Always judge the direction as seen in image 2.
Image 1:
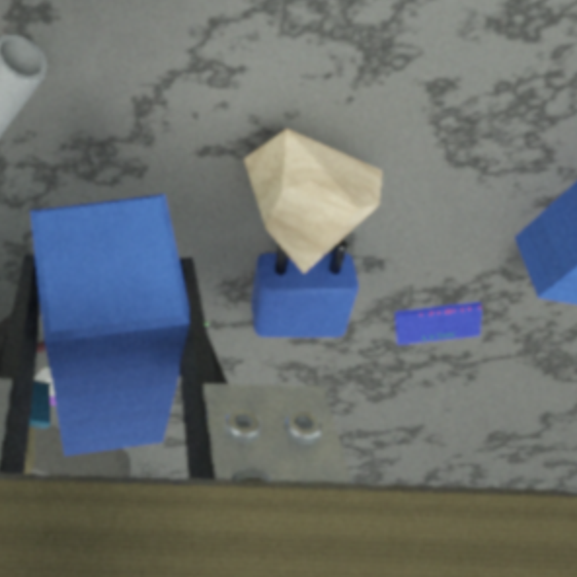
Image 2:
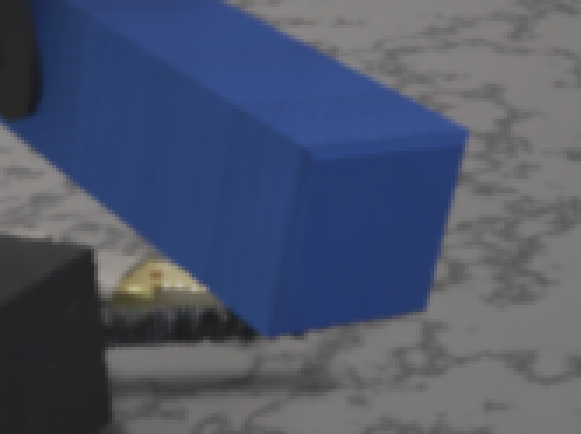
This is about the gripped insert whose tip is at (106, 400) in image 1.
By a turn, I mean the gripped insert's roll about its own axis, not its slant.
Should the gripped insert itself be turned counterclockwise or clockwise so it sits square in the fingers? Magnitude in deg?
9° counterclockwise

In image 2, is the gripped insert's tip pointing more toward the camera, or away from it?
Toward

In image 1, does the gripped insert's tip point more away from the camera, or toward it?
Away

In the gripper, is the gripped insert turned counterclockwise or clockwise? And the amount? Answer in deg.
9° clockwise
